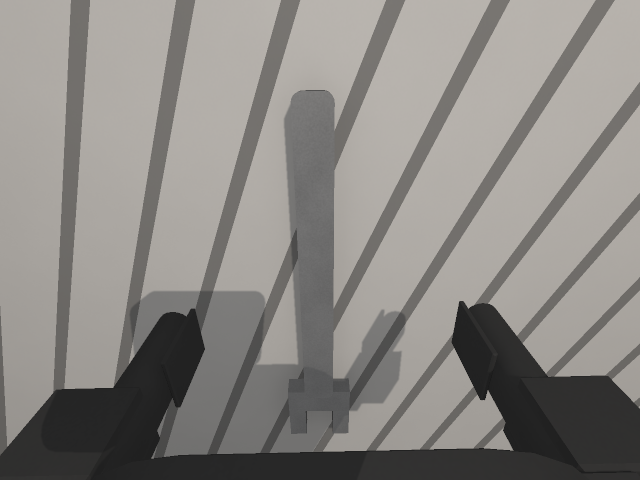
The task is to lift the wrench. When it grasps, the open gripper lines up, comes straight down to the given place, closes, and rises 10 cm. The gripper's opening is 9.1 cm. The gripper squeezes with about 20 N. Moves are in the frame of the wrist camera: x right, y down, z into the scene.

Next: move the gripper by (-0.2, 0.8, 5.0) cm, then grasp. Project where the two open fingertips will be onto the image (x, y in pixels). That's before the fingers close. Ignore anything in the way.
(231, 317) and (410, 312)

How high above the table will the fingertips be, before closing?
0.4 cm

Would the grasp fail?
No.
